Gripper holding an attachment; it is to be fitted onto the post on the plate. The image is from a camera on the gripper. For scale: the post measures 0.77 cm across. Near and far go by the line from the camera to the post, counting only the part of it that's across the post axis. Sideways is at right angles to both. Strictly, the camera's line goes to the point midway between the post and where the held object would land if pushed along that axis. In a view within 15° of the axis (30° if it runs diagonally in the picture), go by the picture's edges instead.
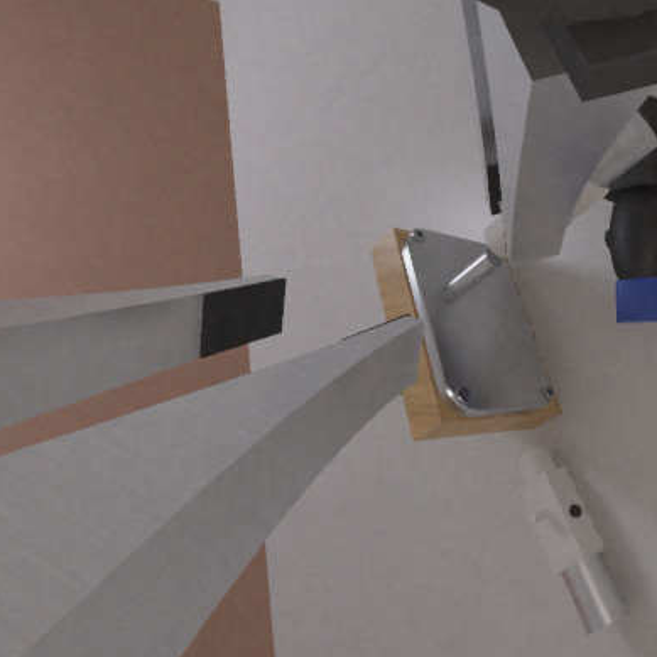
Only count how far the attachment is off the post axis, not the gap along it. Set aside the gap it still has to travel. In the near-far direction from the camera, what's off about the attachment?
It's too near the camera.

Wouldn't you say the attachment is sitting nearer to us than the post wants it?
Yes

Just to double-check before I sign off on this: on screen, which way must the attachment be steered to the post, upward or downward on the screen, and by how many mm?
Downward, 2.9 mm

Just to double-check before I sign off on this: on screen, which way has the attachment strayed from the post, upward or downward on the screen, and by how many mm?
Upward, 2.9 mm

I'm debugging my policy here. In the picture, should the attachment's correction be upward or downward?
Downward
